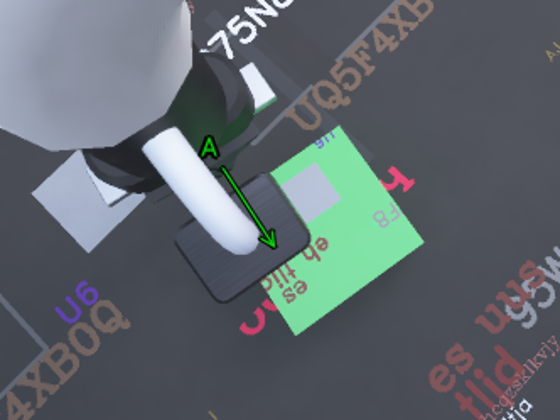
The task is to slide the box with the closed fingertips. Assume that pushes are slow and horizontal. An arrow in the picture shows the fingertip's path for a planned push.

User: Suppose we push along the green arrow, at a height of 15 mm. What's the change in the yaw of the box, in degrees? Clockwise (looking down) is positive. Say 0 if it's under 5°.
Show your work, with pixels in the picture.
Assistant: The push goes from (222, 167) to (273, 246).
In the picture, it goes mostly down.
The center of mass is at (320, 230).
The push's line passes left of the center of mass.
Pushing down, left of the center of mass, turns it counterclockwise.
Answer: -22
